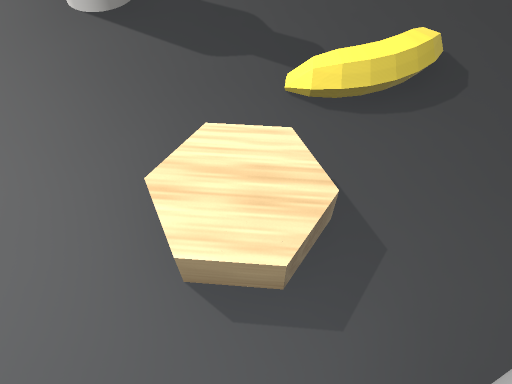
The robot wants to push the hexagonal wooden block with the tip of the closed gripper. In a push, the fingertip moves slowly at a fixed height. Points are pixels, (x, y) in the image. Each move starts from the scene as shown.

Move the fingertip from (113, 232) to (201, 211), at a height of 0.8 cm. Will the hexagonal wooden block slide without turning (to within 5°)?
Yes

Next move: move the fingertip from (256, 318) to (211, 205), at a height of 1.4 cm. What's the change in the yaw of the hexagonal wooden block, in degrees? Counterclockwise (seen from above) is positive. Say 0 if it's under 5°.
-20

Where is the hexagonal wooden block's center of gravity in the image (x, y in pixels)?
(241, 199)

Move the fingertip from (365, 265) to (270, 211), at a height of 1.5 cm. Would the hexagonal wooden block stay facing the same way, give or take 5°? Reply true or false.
true

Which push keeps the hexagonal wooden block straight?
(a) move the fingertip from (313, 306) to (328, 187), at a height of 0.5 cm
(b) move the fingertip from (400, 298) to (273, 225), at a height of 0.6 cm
(b)

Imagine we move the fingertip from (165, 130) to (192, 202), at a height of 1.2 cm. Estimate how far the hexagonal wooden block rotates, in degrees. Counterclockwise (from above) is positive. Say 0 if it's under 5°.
20

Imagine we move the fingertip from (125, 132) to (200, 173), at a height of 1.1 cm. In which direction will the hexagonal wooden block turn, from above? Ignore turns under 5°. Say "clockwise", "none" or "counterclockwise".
none

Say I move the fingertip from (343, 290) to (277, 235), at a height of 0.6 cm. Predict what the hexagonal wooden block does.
It slides along with almost no turn.
